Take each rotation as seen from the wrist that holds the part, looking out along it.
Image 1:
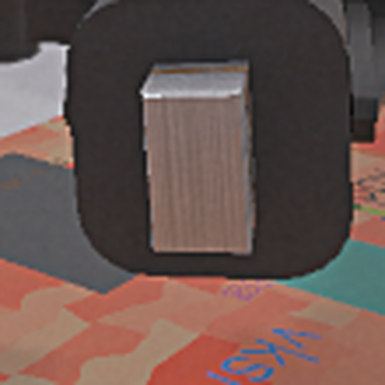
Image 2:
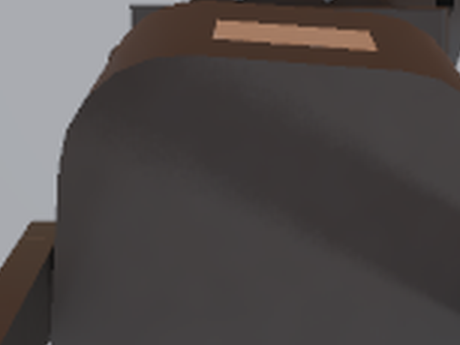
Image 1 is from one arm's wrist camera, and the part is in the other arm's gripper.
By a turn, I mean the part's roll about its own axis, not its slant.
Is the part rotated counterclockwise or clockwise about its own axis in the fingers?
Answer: clockwise
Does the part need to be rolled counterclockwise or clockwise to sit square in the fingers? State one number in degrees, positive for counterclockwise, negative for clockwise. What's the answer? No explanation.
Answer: 5
